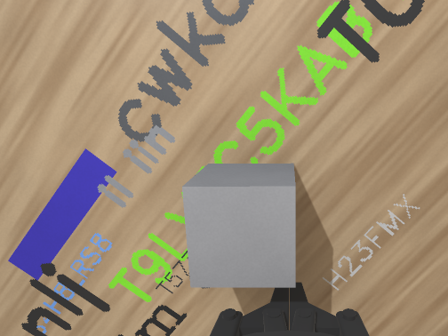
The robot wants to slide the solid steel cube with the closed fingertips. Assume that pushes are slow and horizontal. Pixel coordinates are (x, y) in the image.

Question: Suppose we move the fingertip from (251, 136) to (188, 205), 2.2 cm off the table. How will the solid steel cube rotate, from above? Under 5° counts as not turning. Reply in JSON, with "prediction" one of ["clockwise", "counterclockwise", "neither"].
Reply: {"prediction": "counterclockwise"}
